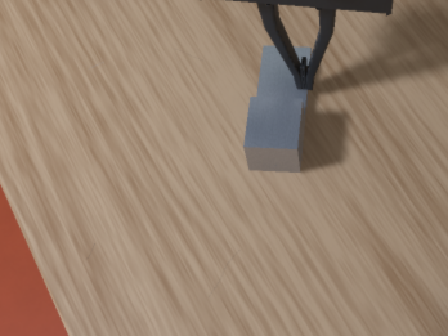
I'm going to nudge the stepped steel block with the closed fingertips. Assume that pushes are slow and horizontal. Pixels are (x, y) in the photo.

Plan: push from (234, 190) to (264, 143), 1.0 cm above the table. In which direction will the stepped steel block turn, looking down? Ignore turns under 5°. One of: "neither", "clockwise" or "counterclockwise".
neither
